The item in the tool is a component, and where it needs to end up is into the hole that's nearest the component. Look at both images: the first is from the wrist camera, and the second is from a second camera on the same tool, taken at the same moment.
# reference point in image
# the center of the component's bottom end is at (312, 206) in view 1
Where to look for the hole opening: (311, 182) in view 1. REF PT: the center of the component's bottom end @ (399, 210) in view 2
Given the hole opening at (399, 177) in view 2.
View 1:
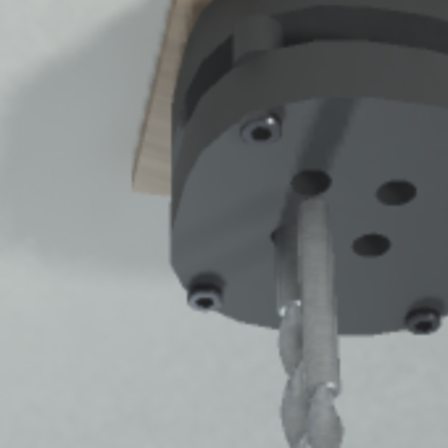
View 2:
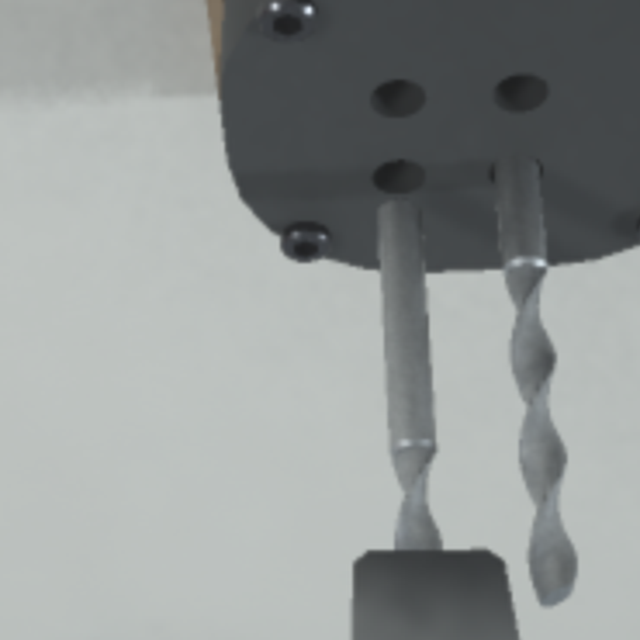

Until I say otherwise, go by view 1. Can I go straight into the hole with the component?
Yes. It's lined up and straight, so push it straight in.
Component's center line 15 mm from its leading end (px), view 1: (319, 333)
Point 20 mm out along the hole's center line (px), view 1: (320, 349)
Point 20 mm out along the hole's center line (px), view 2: (410, 396)
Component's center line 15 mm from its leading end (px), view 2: (408, 374)
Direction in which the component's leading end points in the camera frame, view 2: [0.00, -0.83, 0.56]
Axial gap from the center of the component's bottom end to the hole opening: 3.2 mm
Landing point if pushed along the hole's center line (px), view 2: (397, 177)
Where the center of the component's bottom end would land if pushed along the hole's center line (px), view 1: (311, 181)
